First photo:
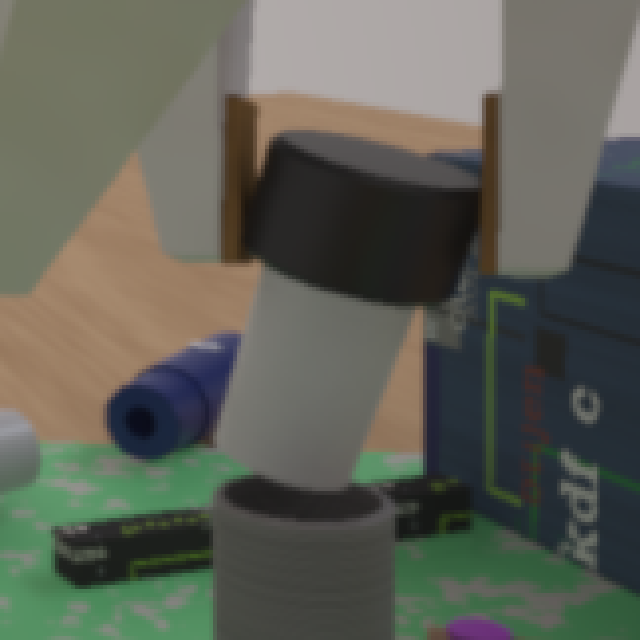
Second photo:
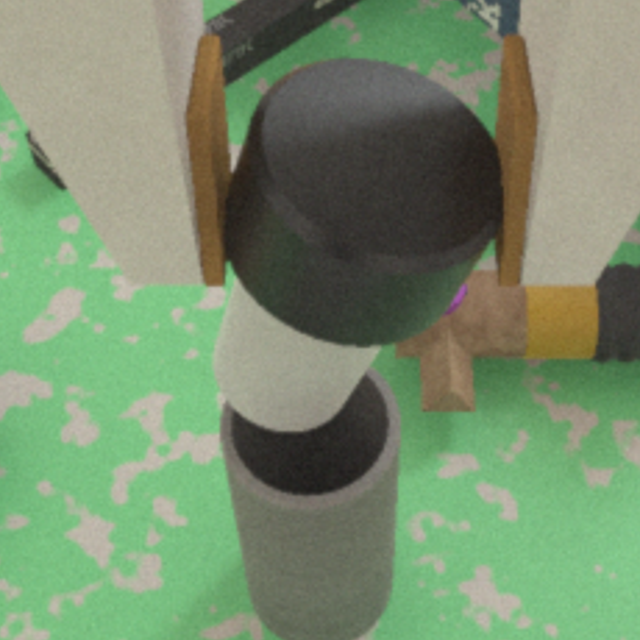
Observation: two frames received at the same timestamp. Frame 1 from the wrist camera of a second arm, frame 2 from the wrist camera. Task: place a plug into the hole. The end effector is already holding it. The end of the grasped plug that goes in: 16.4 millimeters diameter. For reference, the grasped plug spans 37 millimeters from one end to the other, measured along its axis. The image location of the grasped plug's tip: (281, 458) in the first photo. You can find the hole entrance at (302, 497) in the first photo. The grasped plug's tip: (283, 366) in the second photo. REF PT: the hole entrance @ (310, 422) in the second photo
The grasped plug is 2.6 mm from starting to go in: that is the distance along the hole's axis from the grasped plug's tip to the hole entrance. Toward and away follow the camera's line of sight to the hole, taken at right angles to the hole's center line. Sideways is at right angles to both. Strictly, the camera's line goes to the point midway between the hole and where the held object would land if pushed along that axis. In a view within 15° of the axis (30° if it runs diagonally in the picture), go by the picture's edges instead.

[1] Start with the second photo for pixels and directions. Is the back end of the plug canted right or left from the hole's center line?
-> right
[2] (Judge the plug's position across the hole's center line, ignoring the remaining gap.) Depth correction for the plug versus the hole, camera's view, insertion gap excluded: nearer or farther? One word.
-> nearer
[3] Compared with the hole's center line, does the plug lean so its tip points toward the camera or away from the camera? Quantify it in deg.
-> 3° away
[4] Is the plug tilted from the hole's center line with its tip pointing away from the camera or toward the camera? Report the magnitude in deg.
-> 3° away
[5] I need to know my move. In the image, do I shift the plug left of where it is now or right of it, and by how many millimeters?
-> Right of it, 2.4 mm
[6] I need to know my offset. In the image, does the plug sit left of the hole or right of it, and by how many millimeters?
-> Left of it, 2.4 mm
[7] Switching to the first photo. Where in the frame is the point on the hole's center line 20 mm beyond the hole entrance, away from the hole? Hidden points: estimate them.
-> (301, 325)
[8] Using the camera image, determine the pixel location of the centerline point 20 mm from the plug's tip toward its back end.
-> (332, 302)
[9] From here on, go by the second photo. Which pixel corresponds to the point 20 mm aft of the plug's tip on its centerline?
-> (331, 264)
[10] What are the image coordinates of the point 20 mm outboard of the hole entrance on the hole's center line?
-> (303, 319)
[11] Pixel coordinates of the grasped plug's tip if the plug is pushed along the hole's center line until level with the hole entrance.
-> (284, 378)
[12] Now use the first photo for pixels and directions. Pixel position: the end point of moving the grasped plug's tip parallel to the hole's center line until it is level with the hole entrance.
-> (282, 480)
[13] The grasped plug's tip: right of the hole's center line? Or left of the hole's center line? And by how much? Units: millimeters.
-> 2.1 mm left
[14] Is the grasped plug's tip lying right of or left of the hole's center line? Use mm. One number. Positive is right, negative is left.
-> -2.1
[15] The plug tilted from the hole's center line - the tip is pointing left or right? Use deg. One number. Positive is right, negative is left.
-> -16
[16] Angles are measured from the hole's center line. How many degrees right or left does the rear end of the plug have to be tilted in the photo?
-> 16° left.
